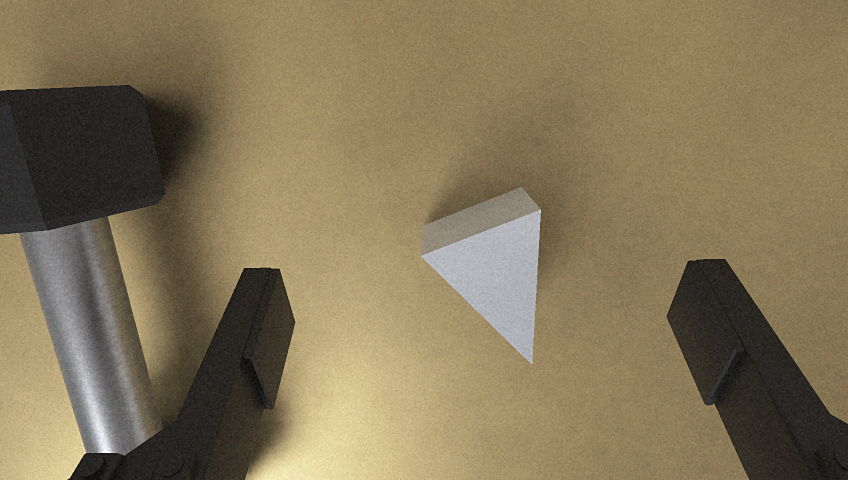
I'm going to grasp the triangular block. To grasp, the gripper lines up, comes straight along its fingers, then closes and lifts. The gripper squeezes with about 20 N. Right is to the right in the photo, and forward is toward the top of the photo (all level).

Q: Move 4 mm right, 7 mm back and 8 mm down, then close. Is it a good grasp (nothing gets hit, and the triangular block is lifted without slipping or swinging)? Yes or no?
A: No

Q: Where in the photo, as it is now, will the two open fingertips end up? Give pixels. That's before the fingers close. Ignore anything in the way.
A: [312, 308] and [676, 302]

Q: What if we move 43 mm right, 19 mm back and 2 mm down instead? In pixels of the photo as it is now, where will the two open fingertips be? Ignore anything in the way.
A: [441, 357] and [816, 352]

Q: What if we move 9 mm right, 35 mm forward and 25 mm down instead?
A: [332, 157] and [686, 148]

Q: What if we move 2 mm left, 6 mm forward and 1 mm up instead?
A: [279, 277] and [675, 269]

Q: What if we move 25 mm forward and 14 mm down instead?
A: [296, 198] and [665, 190]

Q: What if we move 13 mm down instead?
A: [299, 280] and [657, 273]
